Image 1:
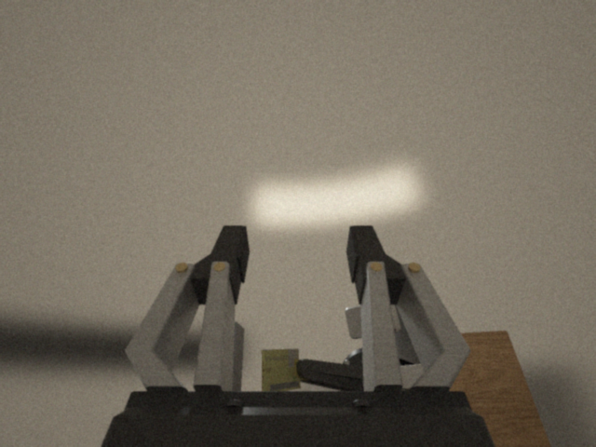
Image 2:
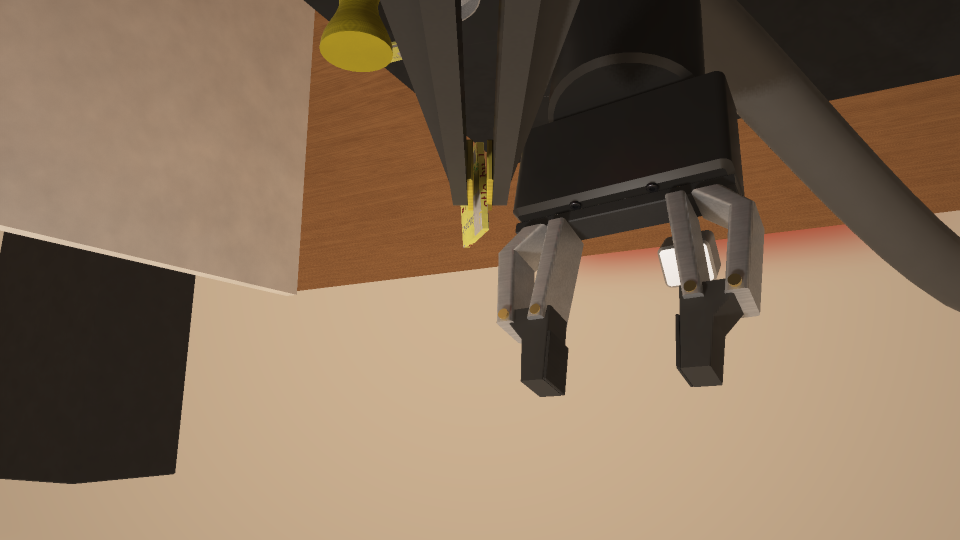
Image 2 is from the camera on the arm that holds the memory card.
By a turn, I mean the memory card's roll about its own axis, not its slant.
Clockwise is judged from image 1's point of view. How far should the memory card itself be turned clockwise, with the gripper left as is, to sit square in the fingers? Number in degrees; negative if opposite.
-4

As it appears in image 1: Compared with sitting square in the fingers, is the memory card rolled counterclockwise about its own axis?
No

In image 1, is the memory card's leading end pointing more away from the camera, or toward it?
Toward

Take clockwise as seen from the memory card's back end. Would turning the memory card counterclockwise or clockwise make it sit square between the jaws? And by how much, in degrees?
Clockwise, 4 degrees
